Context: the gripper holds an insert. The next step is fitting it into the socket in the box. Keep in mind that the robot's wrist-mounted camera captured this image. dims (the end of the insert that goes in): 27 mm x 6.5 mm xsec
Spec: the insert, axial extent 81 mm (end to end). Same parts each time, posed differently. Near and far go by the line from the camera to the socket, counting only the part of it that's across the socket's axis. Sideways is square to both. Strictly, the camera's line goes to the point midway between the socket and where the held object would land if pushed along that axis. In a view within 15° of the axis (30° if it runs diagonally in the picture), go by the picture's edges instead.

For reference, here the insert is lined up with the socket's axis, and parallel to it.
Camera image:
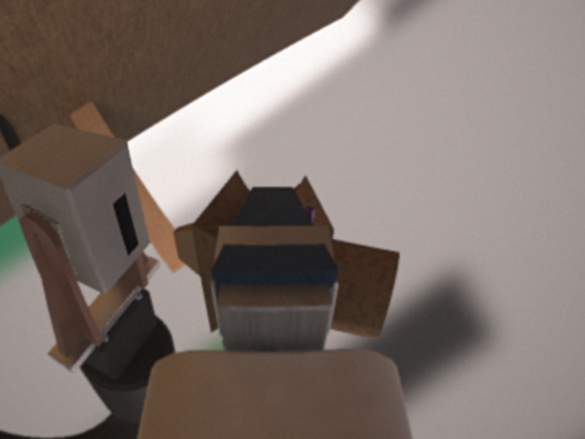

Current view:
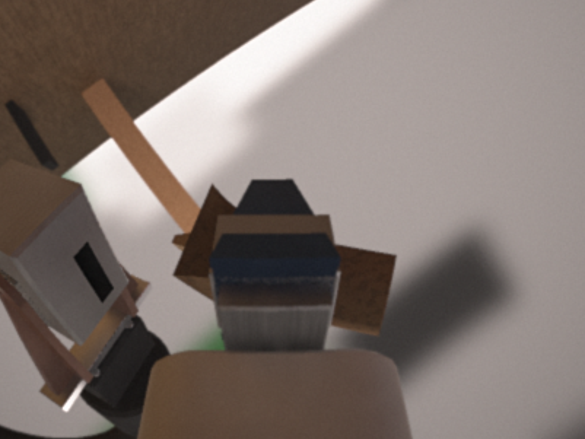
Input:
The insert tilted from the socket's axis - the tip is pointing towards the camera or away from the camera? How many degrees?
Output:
Away, 3°
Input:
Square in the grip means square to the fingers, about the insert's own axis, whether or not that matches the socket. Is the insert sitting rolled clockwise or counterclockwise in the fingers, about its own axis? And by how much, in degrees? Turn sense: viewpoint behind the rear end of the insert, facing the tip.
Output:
Counterclockwise, 28°
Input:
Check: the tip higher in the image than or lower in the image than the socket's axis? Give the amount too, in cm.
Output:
Higher, 2.3 cm
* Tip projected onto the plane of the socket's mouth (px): (140, 231)

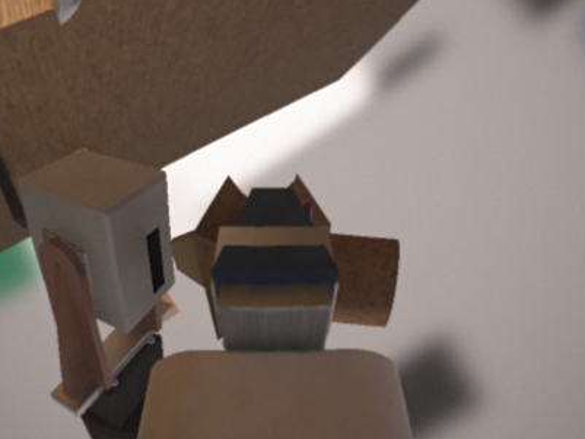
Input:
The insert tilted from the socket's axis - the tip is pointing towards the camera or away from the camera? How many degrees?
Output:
Towards, 2°
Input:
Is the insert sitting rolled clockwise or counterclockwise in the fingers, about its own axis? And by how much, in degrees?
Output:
0°
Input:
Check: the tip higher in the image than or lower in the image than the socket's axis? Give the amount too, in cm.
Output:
Higher, 0.5 cm
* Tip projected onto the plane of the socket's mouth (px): (159, 248)

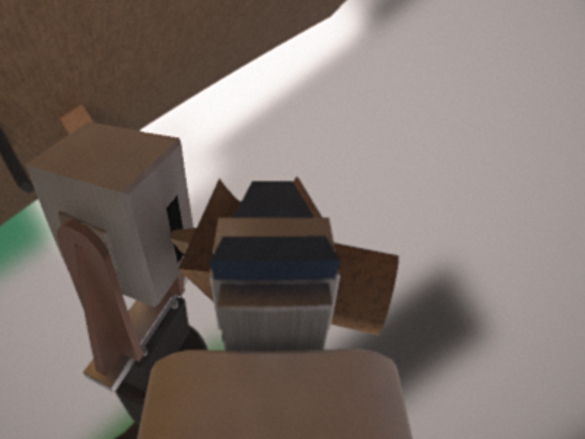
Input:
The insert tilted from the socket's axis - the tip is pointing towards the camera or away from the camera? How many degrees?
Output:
Away, 1°
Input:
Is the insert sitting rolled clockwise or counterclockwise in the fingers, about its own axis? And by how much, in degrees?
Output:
Counterclockwise, 25°
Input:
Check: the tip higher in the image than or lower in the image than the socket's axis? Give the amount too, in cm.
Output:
Lower, 0.4 cm
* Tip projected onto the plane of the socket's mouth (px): (177, 241)

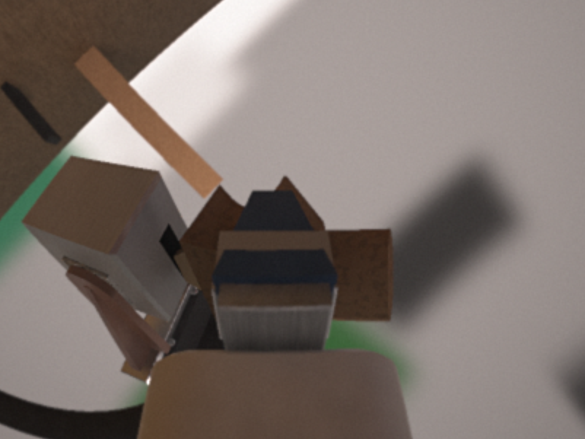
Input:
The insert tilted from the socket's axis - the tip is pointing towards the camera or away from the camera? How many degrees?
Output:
Away, 6°
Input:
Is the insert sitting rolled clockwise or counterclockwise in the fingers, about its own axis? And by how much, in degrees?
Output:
0°
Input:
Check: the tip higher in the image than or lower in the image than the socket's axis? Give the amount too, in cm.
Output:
Lower, 0.5 cm
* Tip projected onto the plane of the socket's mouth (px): (176, 265)

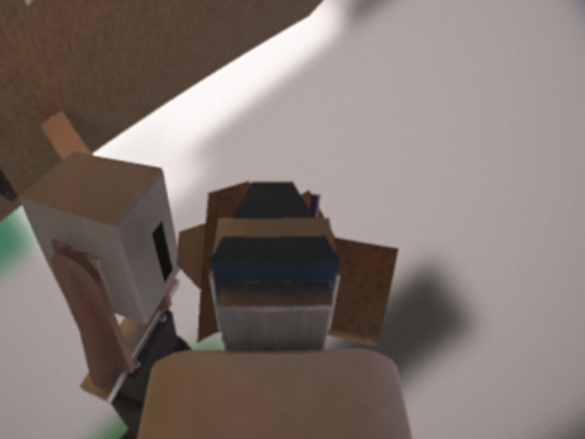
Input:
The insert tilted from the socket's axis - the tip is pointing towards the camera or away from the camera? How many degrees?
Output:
Away, 6°
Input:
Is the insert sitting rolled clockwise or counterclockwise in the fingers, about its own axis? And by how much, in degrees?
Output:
Clockwise, 25°
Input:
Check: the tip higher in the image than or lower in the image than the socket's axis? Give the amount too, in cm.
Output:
Higher, 0.4 cm
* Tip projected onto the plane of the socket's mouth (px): (161, 242)

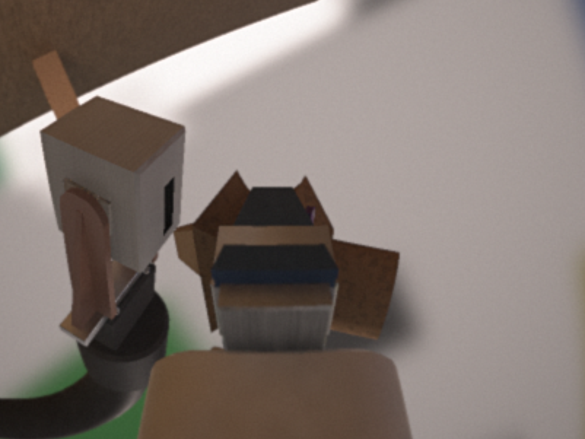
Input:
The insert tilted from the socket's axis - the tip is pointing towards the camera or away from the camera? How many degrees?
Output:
Away, 10°
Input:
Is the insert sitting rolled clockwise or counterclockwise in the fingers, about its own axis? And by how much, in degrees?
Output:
0°
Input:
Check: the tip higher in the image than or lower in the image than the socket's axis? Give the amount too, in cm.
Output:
Lower, 1.2 cm
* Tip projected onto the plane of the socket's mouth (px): (148, 230)
